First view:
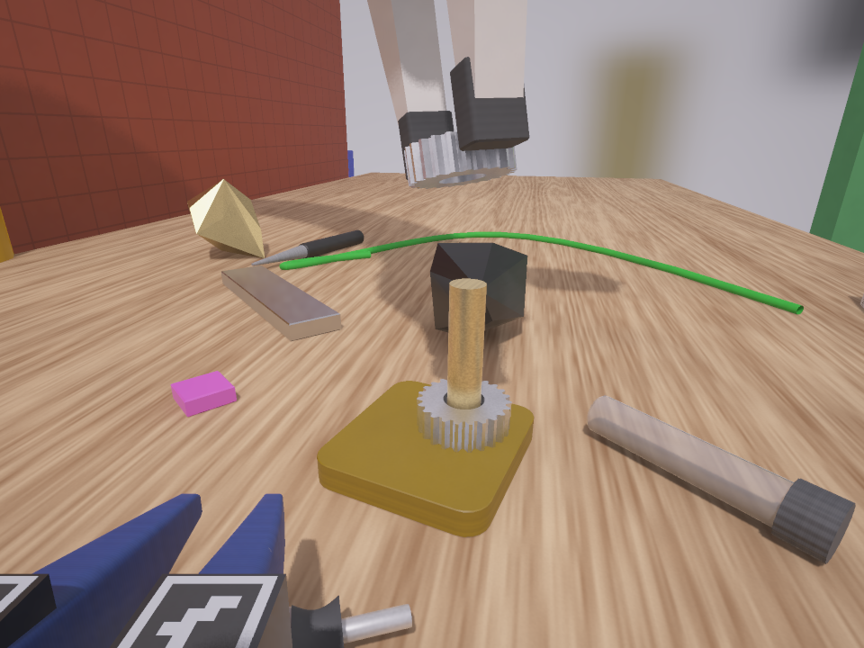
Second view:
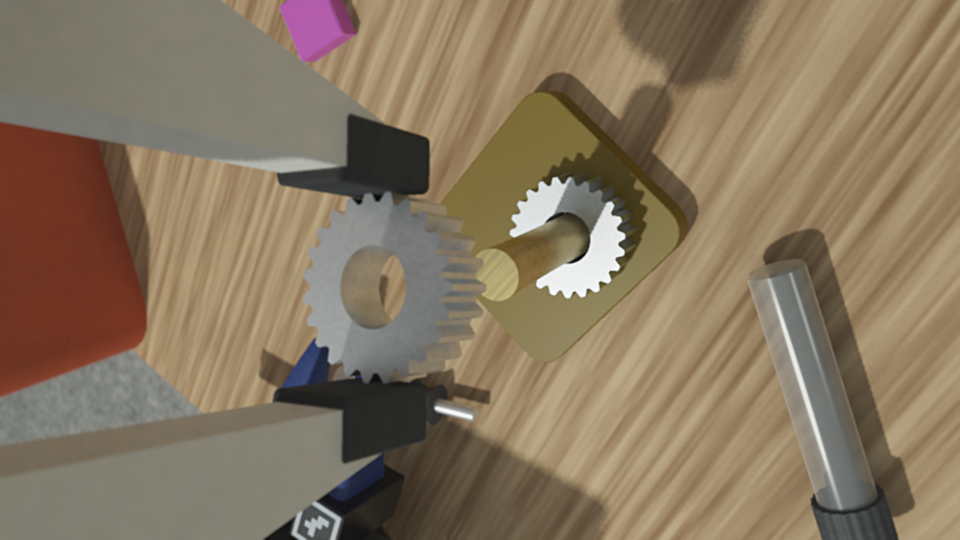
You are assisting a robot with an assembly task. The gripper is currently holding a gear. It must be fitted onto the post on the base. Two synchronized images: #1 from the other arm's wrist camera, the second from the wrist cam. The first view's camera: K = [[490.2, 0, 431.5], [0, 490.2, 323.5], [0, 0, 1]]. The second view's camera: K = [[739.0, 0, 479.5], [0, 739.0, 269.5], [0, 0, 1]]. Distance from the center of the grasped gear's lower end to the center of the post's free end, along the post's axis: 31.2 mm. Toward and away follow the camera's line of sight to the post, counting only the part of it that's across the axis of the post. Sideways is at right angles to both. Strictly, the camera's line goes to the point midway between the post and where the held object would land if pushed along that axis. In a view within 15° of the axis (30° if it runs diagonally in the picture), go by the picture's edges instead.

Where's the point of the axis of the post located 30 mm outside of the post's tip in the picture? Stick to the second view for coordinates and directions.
(419, 313)
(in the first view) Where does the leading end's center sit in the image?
(462, 178)
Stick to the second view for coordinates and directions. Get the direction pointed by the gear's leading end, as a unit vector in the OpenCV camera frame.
[0.53, 0.03, 0.85]
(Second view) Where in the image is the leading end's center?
(409, 287)
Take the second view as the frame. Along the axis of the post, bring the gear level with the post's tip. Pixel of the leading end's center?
(490, 251)
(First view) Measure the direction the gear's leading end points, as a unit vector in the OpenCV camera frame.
[0.14, 0.98, 0.15]
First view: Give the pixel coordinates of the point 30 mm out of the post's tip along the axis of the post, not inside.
(471, 184)
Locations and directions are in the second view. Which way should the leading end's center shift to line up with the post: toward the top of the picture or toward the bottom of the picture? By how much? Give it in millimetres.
5 mm down
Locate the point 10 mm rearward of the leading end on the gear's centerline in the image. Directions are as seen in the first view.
(458, 144)
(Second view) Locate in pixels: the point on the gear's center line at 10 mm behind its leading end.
(373, 287)
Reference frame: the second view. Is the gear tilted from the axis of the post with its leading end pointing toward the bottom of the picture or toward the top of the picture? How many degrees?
15° down
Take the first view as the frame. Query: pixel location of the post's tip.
(468, 283)
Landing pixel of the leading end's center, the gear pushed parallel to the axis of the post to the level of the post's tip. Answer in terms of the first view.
(459, 279)
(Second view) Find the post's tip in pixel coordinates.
(494, 274)
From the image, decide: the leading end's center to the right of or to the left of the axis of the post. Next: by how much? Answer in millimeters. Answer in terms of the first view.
3 mm left
